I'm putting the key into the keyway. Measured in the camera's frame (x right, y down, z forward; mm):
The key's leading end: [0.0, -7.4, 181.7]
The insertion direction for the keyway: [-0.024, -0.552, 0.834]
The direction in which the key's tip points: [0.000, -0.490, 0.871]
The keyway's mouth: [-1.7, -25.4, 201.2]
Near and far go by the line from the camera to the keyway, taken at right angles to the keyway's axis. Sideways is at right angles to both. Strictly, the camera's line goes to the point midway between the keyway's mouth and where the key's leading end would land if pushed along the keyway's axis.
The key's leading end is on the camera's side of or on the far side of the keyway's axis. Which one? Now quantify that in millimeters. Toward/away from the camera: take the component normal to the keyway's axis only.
far side, 4.3 mm
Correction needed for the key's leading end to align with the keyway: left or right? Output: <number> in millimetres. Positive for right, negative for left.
-0.9
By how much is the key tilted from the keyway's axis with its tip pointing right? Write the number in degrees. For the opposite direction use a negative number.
+1
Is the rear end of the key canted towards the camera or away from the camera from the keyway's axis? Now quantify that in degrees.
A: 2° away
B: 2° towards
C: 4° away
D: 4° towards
D
